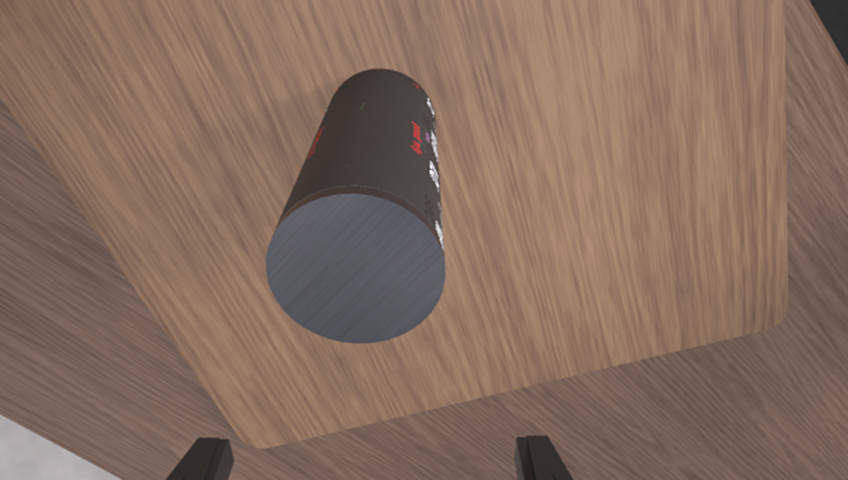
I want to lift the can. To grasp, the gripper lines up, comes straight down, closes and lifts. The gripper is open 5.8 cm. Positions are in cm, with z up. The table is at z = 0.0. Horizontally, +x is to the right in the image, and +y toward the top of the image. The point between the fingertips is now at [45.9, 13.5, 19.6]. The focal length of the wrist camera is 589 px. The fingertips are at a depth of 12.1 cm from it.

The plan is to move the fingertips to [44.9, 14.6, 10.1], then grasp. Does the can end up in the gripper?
Yes

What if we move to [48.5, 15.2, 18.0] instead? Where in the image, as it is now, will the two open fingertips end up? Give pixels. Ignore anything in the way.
[361, 333] and [631, 332]

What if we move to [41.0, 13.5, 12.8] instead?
[130, 268] and [321, 267]
